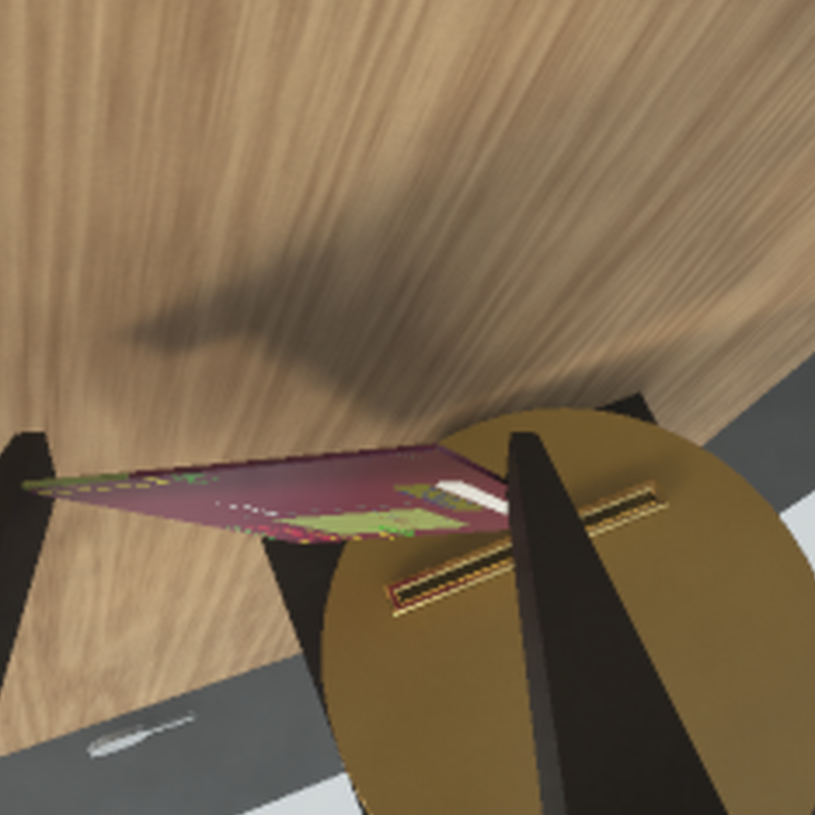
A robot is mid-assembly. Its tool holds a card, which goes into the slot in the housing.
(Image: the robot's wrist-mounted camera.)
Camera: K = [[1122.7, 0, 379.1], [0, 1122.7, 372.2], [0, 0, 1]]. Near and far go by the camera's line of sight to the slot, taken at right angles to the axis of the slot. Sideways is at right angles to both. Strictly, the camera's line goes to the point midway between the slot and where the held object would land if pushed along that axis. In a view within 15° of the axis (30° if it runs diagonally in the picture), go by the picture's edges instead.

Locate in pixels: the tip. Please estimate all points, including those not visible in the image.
x=436, y=532

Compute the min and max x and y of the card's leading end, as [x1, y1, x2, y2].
[308, 520, 575, 542]

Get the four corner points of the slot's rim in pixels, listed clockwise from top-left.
x=396, y=591, x=651, y=489, x=656, y=499, x=401, y=602

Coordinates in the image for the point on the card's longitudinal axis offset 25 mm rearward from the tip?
x=390, y=519

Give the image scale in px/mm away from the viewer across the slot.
4.9

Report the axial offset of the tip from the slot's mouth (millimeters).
16 mm

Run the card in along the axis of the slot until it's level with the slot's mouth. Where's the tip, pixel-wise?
x=432, y=553

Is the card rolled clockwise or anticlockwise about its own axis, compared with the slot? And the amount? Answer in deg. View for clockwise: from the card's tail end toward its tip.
Clockwise, 22°

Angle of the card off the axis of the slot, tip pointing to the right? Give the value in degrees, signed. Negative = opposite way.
+16

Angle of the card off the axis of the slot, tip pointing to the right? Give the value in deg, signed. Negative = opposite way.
+16

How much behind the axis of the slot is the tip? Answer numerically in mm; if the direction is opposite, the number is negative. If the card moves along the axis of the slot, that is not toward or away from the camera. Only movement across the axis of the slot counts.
-8

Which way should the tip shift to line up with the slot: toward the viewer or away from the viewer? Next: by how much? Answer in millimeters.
Away, 8 mm

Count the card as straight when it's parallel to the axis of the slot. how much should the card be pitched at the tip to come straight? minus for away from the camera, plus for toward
+16°

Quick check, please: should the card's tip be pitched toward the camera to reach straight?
Yes
